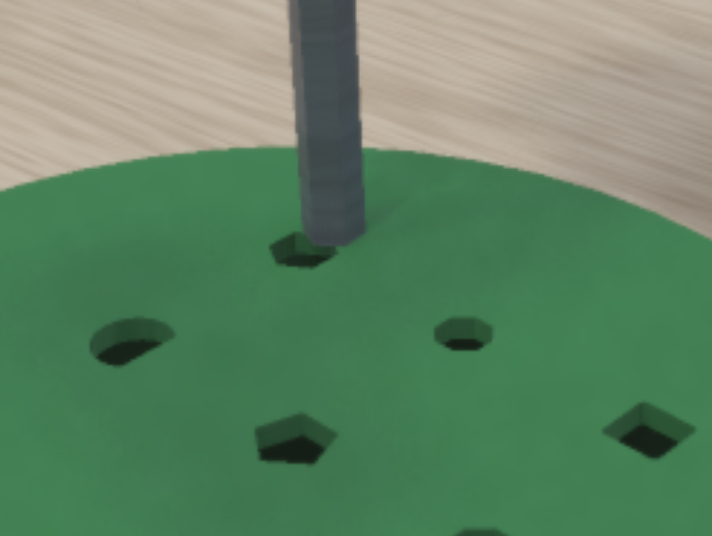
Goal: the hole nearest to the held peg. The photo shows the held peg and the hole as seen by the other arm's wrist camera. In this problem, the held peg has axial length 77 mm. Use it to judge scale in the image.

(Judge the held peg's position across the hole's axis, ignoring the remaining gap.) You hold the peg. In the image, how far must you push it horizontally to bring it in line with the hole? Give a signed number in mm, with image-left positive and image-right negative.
+4.6 mm
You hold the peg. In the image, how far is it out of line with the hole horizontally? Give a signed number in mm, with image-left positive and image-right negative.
-4.6 mm
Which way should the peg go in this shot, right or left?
It should go left.
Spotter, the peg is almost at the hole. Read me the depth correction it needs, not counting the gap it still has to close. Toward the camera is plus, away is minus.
+4.4 mm
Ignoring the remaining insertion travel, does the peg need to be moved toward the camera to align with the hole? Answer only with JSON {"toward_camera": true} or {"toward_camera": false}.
{"toward_camera": true}
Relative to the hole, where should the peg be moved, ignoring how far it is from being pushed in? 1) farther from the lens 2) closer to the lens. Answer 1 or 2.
2
